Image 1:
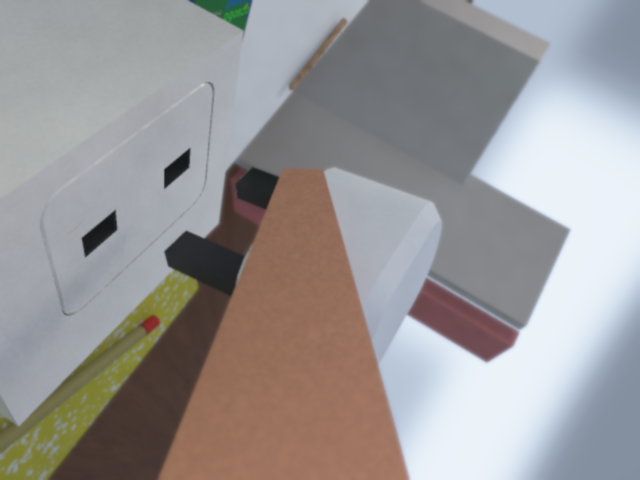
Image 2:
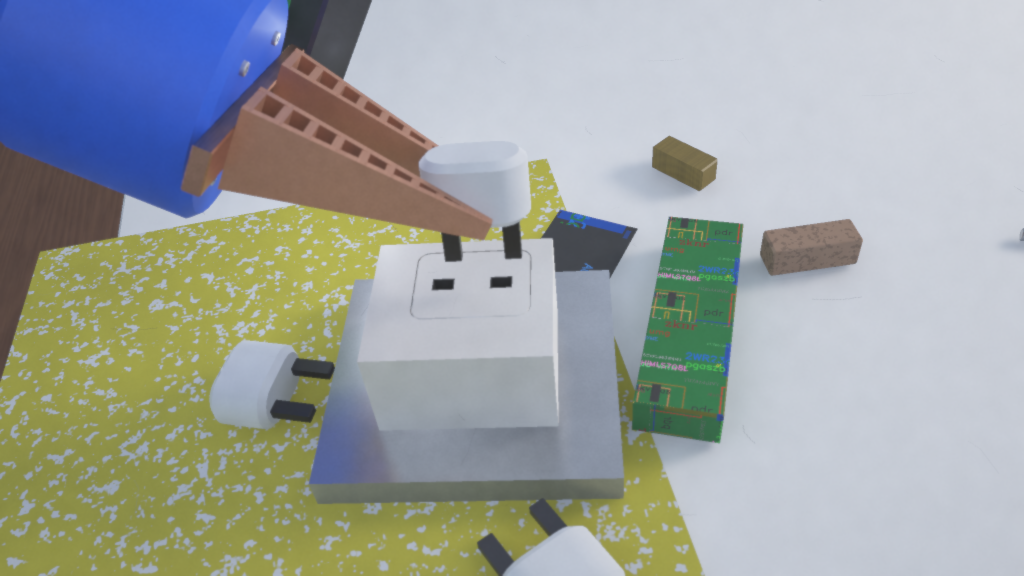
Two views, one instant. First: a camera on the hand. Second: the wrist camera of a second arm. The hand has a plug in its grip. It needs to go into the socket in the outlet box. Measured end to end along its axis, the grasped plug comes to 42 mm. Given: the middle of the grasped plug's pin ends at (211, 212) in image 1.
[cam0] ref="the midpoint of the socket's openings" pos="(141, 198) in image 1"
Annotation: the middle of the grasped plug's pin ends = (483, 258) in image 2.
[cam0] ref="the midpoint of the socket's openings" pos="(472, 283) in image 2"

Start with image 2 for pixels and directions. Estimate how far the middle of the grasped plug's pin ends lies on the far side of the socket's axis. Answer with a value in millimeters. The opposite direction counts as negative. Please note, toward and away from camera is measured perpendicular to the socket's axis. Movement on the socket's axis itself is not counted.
-0.8

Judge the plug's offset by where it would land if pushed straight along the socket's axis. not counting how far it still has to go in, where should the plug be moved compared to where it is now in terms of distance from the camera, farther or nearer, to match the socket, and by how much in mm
farther, 0.8 mm

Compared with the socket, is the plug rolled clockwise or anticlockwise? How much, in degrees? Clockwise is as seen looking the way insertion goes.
0.0°

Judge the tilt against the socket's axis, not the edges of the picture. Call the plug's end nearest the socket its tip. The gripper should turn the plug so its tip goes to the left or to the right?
So the tip goes to the right.

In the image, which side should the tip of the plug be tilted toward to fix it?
Right

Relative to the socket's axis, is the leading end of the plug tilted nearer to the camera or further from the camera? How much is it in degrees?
nearer, 13.5°

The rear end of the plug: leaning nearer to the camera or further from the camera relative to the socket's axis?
further

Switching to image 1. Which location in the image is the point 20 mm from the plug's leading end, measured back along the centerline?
(298, 249)

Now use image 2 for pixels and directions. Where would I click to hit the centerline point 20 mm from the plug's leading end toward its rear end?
(478, 209)

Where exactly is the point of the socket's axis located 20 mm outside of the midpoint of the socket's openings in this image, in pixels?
(465, 243)

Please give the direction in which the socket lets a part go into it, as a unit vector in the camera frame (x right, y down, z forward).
[0.08, 0.70, 0.70]

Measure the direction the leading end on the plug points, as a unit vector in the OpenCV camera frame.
[0.08, 0.85, 0.52]

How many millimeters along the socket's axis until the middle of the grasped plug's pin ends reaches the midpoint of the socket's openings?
12.3 mm

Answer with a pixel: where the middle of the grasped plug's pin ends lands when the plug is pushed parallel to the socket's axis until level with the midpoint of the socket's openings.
(487, 282)

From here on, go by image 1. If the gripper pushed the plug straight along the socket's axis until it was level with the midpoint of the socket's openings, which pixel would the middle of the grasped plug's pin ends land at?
(160, 181)

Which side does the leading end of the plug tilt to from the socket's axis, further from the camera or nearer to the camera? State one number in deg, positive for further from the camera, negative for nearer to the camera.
11.6

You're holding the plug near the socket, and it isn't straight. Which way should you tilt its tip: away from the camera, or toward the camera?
toward
